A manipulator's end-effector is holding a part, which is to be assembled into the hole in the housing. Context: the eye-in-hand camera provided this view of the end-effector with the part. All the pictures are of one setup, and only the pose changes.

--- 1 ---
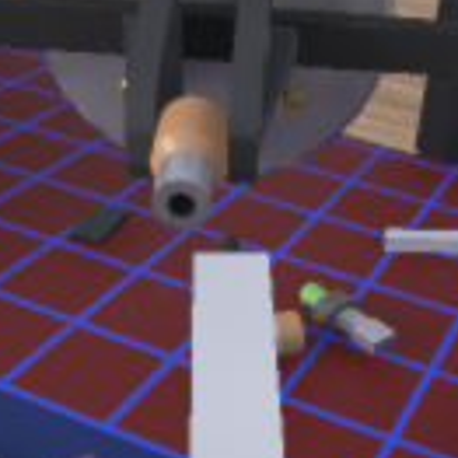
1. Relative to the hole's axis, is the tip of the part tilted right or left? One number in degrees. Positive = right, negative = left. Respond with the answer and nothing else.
-5

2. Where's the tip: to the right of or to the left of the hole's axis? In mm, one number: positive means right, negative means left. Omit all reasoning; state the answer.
7.5

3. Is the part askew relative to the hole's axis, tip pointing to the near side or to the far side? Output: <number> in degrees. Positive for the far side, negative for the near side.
-2
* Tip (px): [229, 244]
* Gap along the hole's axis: 5.3 mm

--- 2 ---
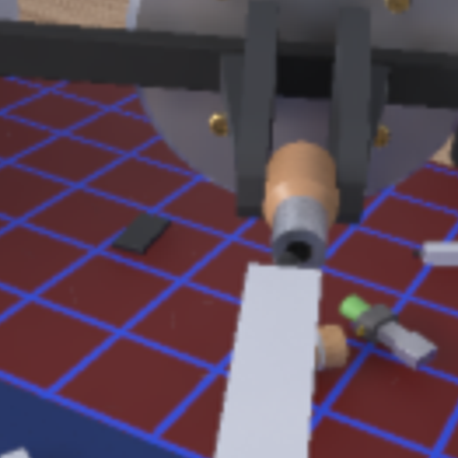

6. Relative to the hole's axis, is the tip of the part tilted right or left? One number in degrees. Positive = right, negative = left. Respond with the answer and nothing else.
3

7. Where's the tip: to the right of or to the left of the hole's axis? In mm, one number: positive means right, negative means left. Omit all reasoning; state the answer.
-1.7

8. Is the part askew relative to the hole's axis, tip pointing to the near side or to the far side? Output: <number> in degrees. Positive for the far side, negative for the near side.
0
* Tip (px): [287, 261]
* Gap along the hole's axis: 3.0 mm
